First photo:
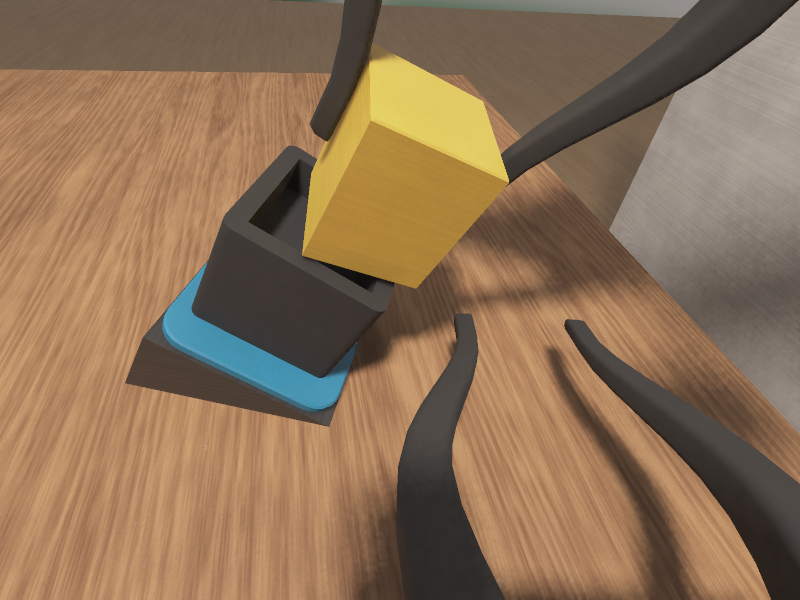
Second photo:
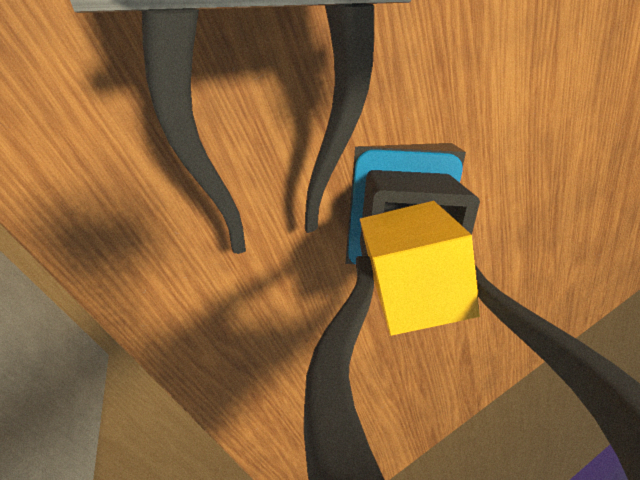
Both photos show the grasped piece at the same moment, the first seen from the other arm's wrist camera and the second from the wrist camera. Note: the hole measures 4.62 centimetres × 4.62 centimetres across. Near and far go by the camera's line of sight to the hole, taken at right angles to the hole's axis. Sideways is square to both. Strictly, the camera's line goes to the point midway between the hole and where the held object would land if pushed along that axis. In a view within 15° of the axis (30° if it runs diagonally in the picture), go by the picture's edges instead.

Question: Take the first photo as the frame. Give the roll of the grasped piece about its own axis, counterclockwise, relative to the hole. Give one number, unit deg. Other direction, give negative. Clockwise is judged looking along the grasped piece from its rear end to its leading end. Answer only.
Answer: 17
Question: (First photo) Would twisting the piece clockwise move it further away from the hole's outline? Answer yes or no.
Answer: No
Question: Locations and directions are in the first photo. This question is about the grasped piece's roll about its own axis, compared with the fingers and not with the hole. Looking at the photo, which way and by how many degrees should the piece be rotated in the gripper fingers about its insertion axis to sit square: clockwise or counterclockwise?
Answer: clockwise, 17°
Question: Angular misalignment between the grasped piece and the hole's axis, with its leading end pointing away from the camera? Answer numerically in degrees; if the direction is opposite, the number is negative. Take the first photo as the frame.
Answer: 3
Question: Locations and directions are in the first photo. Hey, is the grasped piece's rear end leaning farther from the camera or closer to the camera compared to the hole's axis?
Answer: Closer
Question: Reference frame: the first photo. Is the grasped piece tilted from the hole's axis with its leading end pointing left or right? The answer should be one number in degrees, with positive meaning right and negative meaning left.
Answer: 2
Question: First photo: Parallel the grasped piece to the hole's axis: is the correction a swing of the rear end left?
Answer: No
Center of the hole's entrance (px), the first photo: [333, 221]
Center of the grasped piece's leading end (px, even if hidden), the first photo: [361, 230]
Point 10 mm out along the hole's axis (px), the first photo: [345, 202]
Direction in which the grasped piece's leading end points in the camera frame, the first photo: [-0.47, 0.56, 0.69]
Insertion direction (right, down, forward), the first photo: [-0.51, 0.57, 0.65]
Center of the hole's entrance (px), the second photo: [419, 241]
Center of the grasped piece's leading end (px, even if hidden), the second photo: [402, 242]
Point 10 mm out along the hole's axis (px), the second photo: [423, 248]
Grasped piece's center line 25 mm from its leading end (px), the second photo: [412, 261]
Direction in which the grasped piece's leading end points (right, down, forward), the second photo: [0.00, -0.38, 0.93]
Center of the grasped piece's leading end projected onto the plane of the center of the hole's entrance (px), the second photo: [401, 240]
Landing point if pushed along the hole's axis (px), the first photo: [358, 235]
